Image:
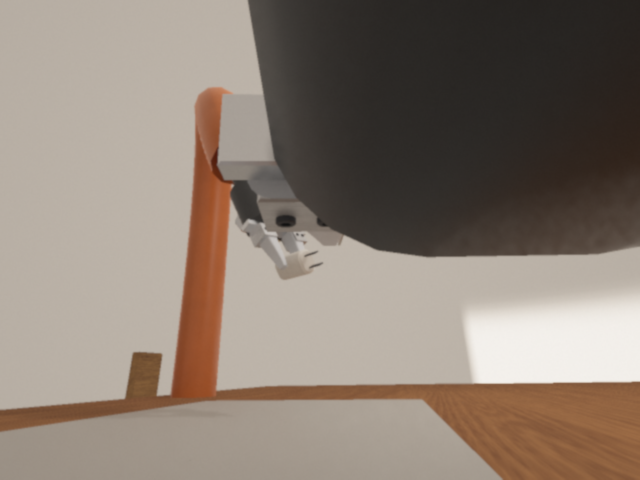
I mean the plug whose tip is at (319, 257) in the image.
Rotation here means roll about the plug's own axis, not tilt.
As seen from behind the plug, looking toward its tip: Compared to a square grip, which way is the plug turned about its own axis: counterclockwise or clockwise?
Clockwise
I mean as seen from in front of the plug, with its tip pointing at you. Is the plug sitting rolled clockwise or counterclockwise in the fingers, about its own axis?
Counterclockwise
